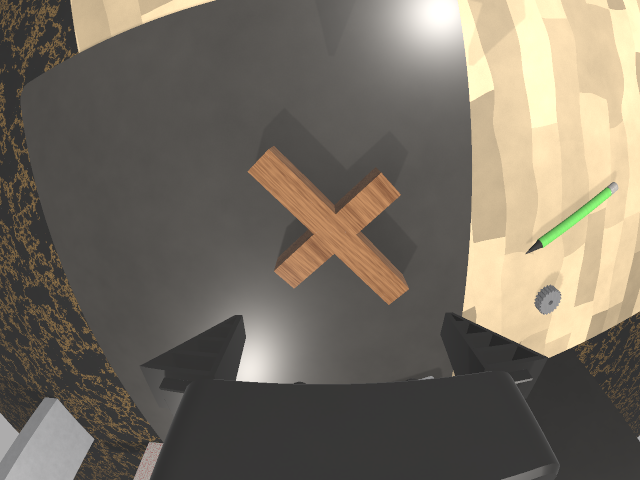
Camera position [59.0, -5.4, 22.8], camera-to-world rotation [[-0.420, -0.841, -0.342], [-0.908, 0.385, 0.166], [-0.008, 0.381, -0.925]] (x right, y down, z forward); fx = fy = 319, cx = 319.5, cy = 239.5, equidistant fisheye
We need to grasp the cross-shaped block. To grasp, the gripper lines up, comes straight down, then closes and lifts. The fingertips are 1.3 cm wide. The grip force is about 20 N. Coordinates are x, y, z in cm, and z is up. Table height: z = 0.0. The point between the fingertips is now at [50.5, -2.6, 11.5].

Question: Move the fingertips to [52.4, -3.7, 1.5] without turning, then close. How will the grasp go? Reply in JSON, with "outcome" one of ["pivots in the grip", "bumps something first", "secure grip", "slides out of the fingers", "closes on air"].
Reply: {"outcome": "secure grip"}
